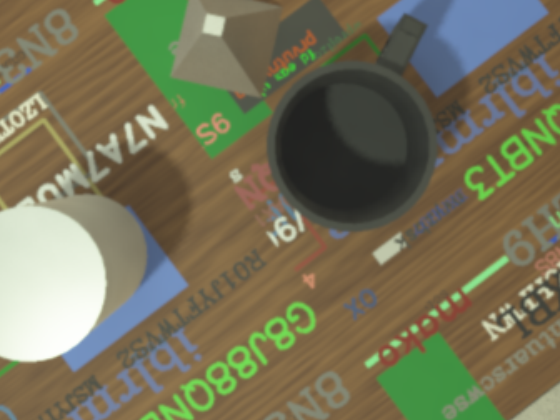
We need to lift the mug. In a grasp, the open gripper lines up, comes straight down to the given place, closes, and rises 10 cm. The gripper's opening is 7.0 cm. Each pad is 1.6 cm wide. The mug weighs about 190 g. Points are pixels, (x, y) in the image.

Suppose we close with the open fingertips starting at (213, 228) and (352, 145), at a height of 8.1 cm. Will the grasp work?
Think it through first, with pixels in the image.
Way in: clear.
The fingers overlap it by 0.4 cm from their tips.
Width at the pads: 0.4 cm
Once gripped, the pads press on it about 10° from head-on.
Weight: about 190 g
Center of mass: (352, 135), 4.0 cm horizontally from the middle of where it's gripped
The pads can hold that.
Answer: Yes.
